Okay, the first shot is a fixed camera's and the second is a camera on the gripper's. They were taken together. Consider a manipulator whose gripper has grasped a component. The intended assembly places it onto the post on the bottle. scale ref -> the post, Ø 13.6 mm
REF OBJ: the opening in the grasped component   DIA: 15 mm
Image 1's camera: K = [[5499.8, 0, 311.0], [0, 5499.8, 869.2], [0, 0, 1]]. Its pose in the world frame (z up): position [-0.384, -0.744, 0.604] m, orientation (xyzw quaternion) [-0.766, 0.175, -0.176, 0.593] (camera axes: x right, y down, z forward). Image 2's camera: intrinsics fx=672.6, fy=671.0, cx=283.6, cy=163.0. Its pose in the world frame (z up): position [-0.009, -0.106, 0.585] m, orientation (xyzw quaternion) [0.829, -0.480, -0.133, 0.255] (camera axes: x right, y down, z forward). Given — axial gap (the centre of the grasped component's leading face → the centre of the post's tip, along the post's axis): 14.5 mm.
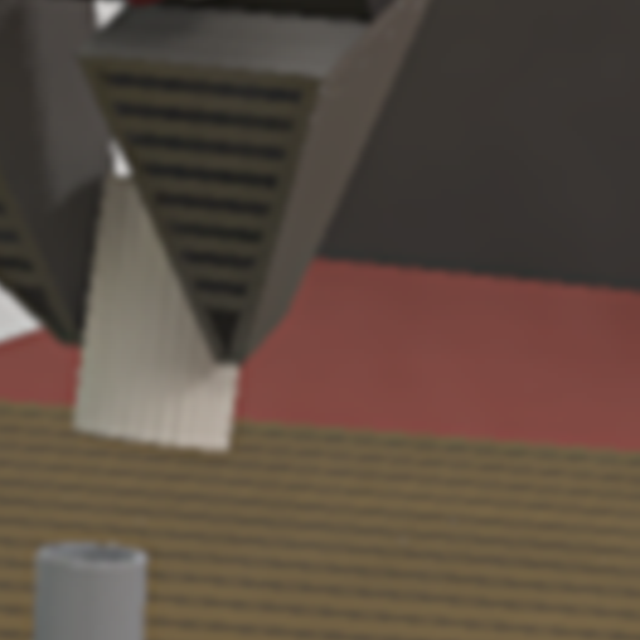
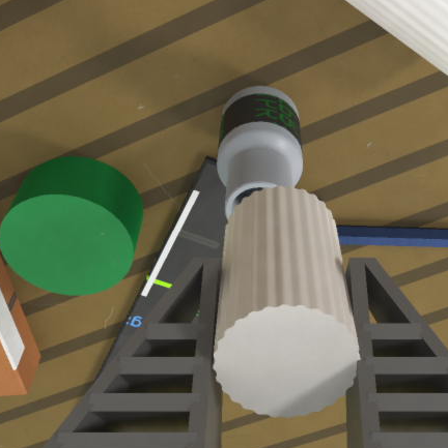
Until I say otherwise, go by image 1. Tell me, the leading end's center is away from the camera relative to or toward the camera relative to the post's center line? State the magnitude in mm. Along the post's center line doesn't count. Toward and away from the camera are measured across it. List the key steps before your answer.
Image 1: leading end at [150, 437], post at [92, 553]
Image 2: leading end at [280, 234], post at [259, 210]
Let g be the gap along the axis, d the offset away from image 1's camera, and s the offset to the right in image 1
s ≈ 6.4 mm
In image 1 it looks 14.8 mm out along the axis: 0.98 g + 0.18 d = 14.8
In image 2 it looks 4.1 mm out along the axis: 0.61 g - 0.66 d - 0.45 s = 4.1
Solving: g = 14.6 mm, d = 2.9 mm
Final answer: 2.9 mm away

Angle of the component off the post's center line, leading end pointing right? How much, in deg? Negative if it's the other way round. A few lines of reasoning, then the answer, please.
Leading end at [150, 437]
10 mm back along its center line: [160, 357]
If it were straight, that would be at [154, 357]
The difference has a component of 5.9 px right
At about 8.09 px/mm, that's 5.9 / 8.09 = 0.7 mm
Its rear end leans asin(0.7 / 10) = 4° that way, so its leading end points left
Final answer: -4

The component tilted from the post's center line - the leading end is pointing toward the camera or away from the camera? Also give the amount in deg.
6° toward

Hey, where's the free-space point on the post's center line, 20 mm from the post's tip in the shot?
[101, 393]

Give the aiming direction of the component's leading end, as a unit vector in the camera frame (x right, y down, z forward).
[-0.13, 0.98, 0.13]

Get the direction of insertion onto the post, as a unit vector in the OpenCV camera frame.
[-0.06, 0.97, 0.23]

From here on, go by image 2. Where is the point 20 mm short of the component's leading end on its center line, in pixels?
[284, 307]

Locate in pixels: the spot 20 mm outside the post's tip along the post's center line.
[258, 281]

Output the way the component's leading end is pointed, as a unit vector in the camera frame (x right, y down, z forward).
[-0.03, -0.44, 0.90]

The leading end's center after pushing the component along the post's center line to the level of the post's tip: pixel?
[279, 186]

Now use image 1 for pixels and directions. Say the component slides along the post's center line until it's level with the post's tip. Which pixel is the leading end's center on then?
[143, 552]
